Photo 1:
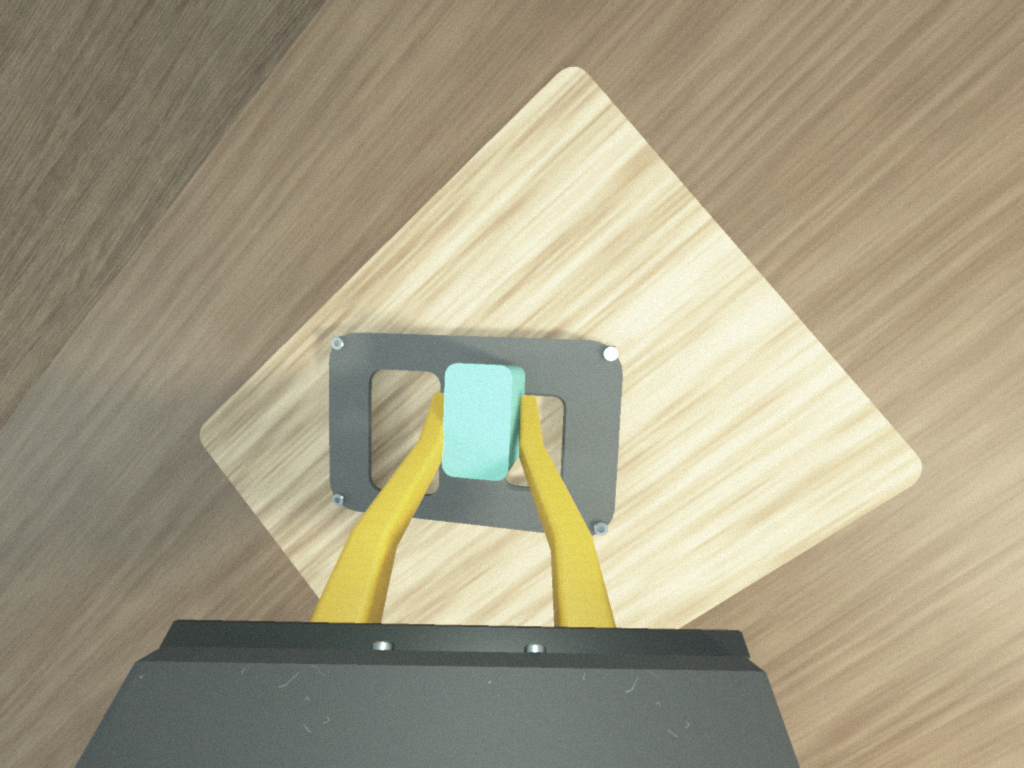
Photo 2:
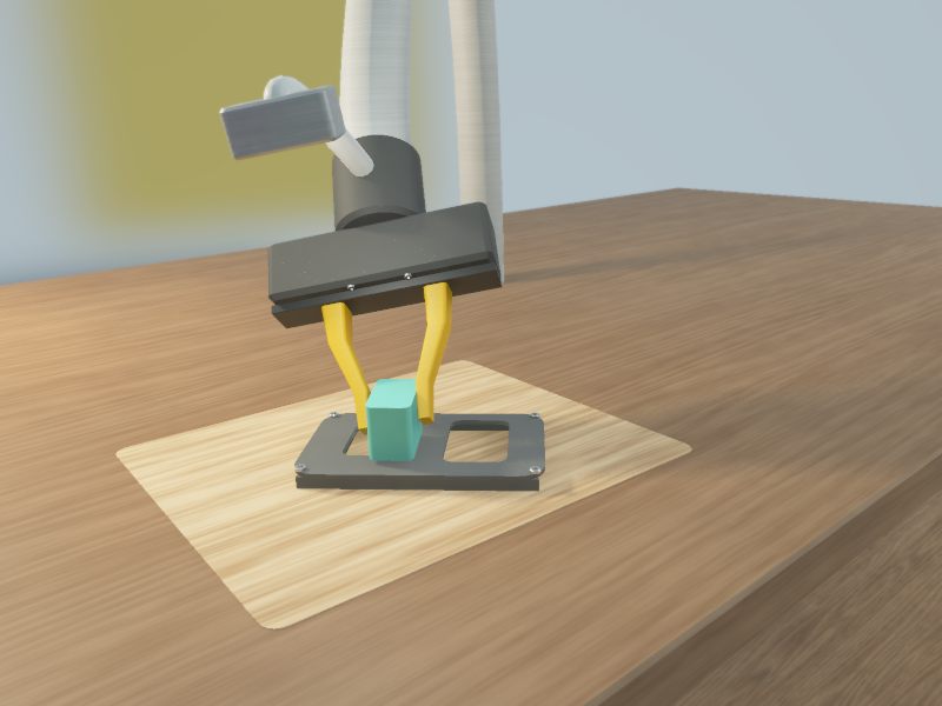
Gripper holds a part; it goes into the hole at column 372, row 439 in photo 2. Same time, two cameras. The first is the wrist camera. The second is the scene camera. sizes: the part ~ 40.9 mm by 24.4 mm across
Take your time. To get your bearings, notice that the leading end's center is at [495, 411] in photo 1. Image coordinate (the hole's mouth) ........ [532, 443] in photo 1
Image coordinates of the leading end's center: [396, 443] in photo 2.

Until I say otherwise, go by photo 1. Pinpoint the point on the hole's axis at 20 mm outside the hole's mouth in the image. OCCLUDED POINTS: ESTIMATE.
[526, 455]
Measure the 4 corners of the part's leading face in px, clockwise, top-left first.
[470, 363], [525, 365], [521, 460], [466, 455]
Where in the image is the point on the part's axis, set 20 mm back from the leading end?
[484, 417]
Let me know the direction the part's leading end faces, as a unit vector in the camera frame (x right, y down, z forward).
[0.17, -0.04, 0.99]
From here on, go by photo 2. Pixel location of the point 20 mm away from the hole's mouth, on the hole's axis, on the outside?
[370, 406]
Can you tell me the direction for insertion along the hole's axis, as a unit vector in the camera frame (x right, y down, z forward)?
[0.03, 0.95, 0.30]
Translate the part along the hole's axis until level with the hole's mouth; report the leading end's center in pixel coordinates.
[397, 449]
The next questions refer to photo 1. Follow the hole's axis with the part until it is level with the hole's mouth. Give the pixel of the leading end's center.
[497, 410]
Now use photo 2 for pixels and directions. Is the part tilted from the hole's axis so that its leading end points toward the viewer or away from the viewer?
Away
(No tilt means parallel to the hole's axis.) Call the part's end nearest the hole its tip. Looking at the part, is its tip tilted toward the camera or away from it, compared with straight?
away
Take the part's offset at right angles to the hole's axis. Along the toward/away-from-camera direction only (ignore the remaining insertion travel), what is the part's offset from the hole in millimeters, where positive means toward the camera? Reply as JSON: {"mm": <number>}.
{"mm": 16.6}
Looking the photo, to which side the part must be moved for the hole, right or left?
Left
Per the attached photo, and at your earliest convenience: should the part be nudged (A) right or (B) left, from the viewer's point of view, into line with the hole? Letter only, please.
B
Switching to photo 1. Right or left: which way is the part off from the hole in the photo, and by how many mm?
Left, 16.0 mm
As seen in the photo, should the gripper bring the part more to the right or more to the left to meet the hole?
It should bring it more to the right.
